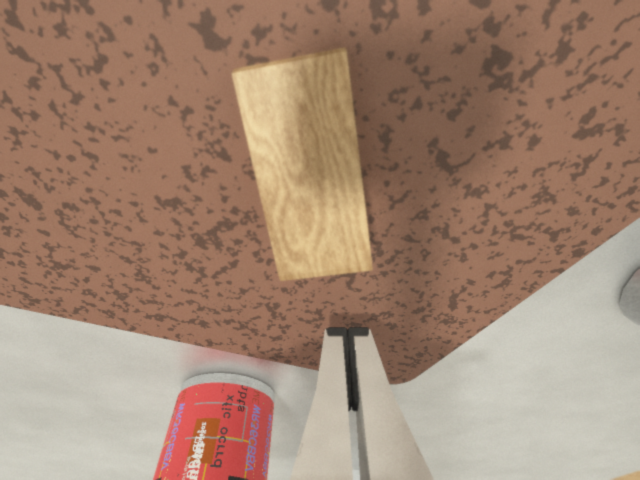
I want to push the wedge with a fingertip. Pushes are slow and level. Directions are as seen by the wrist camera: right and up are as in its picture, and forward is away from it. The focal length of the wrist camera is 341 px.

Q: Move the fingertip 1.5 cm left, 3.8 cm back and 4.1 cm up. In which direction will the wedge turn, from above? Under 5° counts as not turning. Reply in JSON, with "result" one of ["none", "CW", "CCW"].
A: {"result": "CW"}

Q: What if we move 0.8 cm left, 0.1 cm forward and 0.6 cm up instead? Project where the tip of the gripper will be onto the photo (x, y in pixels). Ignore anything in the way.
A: [325, 317]
